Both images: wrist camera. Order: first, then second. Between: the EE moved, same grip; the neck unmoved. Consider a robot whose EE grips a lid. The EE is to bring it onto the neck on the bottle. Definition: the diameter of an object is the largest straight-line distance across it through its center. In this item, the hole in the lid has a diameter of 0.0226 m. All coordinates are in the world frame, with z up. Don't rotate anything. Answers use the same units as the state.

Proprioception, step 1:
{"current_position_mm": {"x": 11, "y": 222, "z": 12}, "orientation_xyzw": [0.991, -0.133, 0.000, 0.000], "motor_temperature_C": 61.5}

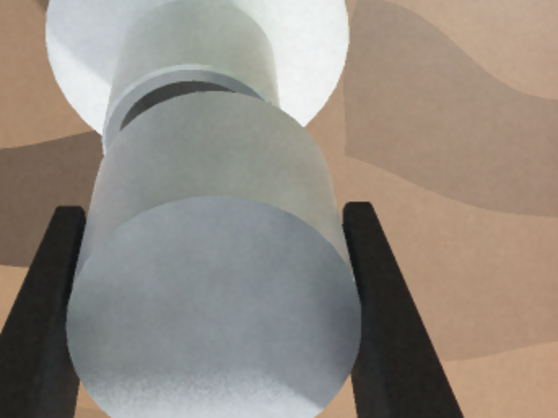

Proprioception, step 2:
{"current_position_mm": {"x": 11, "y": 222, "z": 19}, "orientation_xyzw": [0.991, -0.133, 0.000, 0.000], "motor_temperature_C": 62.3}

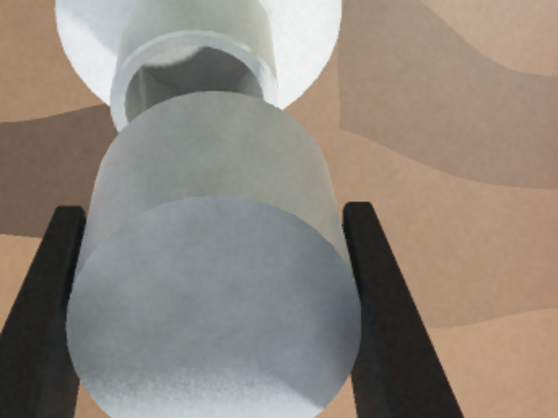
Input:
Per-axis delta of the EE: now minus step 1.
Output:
{"x": 0, "y": 0, "z": 7}
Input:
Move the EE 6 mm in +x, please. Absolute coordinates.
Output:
{"x": 17, "y": 222, "z": 19}
